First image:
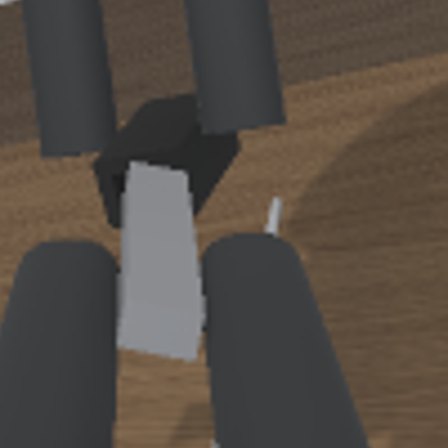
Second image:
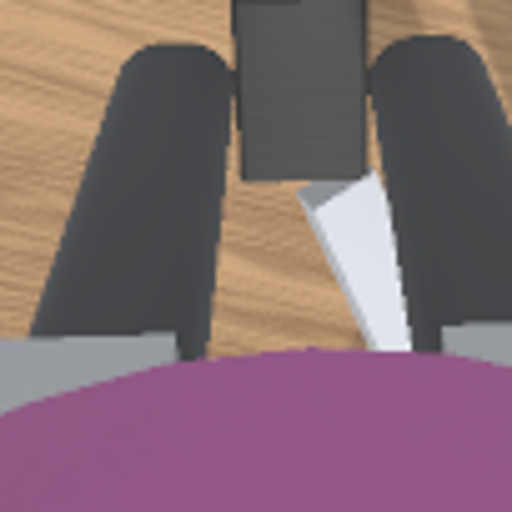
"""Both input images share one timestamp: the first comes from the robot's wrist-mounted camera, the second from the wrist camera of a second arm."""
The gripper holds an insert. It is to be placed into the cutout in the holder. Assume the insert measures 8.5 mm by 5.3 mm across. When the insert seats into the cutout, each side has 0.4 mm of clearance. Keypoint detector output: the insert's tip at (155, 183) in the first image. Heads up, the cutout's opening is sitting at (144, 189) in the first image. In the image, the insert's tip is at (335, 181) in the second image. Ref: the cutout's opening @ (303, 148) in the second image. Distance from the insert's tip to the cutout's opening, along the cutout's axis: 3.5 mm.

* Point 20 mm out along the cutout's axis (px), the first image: (101, 246)
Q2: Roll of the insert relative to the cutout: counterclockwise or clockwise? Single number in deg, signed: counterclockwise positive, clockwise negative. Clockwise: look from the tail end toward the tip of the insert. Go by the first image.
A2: -25.6
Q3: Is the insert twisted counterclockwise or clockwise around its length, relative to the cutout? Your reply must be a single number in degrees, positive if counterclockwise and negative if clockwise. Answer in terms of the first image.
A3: -25.6
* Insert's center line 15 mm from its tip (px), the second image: (380, 279)
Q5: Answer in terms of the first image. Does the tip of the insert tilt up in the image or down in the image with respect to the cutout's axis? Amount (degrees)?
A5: 11.4° down
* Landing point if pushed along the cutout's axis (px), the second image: (334, 158)
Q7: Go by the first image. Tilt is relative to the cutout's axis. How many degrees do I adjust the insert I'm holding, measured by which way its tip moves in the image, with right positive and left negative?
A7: 17.4°
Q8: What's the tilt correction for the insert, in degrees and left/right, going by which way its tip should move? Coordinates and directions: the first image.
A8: 17.4° right
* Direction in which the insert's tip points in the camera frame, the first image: [0.00, -0.14, 0.99]
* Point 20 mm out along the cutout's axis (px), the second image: (307, 275)
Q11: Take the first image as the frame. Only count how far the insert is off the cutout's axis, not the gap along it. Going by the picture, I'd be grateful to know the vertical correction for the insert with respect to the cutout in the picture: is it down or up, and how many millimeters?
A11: Down, 2.9 mm
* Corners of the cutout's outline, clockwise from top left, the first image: (111, 174), (167, 166), (177, 203), (121, 211)
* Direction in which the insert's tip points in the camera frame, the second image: [-0.37, -0.86, -0.36]
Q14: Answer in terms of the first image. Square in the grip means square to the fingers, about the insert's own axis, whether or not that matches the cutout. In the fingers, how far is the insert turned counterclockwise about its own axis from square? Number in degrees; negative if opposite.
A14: -13.3
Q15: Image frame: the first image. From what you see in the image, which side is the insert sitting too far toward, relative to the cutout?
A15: The right
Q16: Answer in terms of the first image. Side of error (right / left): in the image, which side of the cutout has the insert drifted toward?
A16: Right
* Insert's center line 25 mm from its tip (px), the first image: (156, 226)
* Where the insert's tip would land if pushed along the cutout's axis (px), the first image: (162, 174)
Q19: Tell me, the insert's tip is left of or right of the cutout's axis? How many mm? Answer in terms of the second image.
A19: 3.6 mm right
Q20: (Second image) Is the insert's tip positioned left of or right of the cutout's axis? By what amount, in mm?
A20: 3.6 mm right
